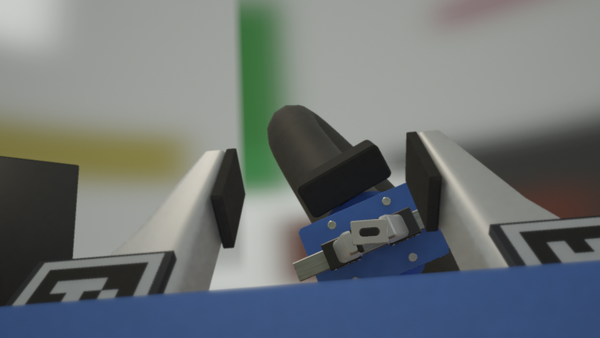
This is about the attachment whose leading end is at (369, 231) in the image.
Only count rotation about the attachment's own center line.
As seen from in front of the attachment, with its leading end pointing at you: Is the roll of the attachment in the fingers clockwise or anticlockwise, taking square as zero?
Clockwise
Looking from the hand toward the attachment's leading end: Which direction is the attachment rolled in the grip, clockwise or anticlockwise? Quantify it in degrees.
Anticlockwise, 19 deg
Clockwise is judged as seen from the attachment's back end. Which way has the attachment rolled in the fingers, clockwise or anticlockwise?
Anticlockwise
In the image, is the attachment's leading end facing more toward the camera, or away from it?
Toward
